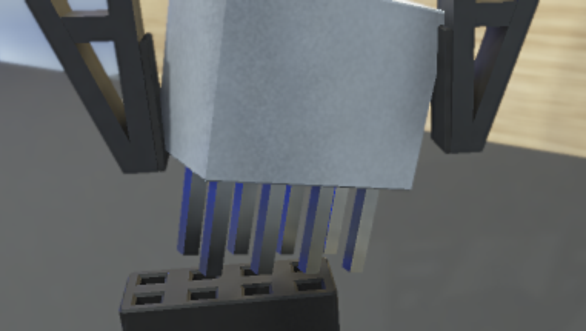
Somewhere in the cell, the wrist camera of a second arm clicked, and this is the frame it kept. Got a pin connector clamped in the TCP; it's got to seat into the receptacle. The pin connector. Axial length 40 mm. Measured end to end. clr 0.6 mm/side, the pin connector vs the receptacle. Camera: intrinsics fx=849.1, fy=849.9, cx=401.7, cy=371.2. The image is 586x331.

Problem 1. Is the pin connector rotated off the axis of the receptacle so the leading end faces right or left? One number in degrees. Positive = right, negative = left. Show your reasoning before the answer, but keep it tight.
Leading end at (272, 261)
30 mm back along its center line: (304, 56)
If it were straight, that would be at (253, 52)
The difference has a component of 51.4 px right
At about 7.37 px/mm, that's 51.4 / 7.37 = 7.0 mm
Its tail end leans asin(7.0 / 30) = 13° that way, so its leading end points left
Final answer: -13

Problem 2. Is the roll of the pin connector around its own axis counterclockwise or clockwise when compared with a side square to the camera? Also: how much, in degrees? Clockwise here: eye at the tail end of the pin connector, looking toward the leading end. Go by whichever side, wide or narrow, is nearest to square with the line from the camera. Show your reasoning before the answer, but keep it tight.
Across its leading end, its midline runs from (190, 262) to (345, 260)
Square to the camera, that would run from (184, 245) to (358, 276)
So it's rolled about 31° counterclockwise
Final answer: 31° counterclockwise

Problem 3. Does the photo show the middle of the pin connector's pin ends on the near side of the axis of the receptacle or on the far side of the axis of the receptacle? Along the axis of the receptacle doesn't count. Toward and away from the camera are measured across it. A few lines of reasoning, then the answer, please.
Leading end at (272, 261), receptacle at (229, 281)
Gap along the axis ≈ 3.4 mm
Pushed straight in, it lands at (274, 282)
Its miss has a component of 4.9 px to the near side
Scale that way ≈ 2.39 px/mm
Offset = 4.9 / 2.39 = 2.1 mm
Final answer: Near side

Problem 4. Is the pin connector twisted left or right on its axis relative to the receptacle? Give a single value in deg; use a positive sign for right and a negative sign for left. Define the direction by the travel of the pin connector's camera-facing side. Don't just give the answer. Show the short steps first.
Across its leading end, its midline runs from (190, 262) to (345, 260)
Matched to the receptacle, that would run from (183, 248) to (357, 273)
So it's rolled about 25° right
Final answer: 25

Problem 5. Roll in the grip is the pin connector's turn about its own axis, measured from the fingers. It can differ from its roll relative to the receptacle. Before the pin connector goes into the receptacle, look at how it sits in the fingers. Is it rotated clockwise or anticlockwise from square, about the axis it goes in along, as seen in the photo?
It's rotated anticlockwise from square.

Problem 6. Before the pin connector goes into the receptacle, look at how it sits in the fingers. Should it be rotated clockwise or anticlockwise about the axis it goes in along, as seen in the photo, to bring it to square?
It should be rotated clockwise.
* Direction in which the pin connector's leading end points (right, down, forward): [-0.21, 0.88, 0.42]
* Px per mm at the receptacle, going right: 6.6
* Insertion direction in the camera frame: [0.02, 0.88, 0.47]
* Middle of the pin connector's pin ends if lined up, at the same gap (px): (227, 260)
